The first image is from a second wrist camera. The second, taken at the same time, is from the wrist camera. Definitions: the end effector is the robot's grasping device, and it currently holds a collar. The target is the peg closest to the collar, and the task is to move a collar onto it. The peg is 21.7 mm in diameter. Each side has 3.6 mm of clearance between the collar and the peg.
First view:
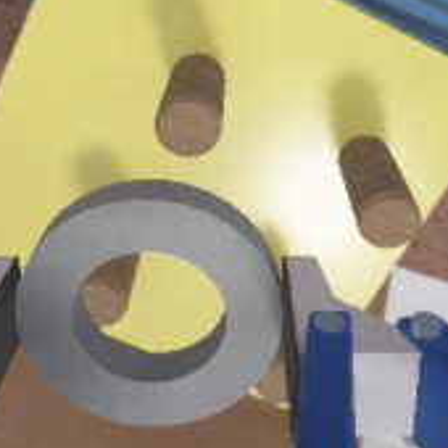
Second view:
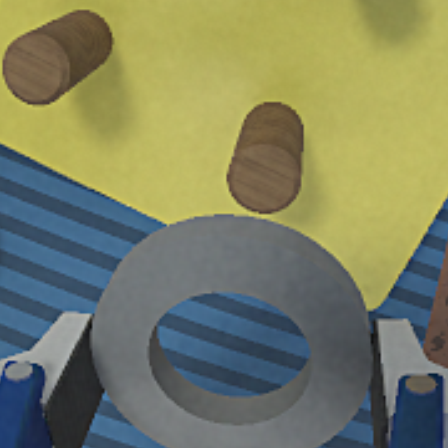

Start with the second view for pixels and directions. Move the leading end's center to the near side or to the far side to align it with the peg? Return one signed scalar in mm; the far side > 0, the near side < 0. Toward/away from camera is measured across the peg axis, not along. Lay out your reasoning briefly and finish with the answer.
The second view: leading end at (234, 336), peg at (263, 182)
The first view: leading end at (154, 291), peg at (187, 128)
Let g be the gap along the axis, d the offset away from the second view's camera, and s the offset to the right in the second view
s ≈ -0.3 mm
In the second view it looks 29.0 mm out along the axis: 0.37 g + 0.93 d = 29.0
In the first view it looks 32.9 mm out along the axis: 0.39 g - 0.92 d + 0.02 s = 32.9
Solving: g = 81.5 mm, d = -1.2 mm
Final answer: 1.2
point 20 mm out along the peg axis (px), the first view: (182, 155)
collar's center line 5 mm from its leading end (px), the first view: (151, 307)
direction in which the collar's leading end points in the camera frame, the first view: [0.00, -0.30, 0.95]
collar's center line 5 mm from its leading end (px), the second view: (231, 351)
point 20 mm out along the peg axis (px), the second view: (258, 209)
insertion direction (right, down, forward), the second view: [-0.01, -0.29, 0.96]
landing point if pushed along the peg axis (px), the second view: (263, 178)
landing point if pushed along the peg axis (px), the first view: (187, 132)
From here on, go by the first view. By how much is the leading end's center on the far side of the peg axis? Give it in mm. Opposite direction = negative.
1.2
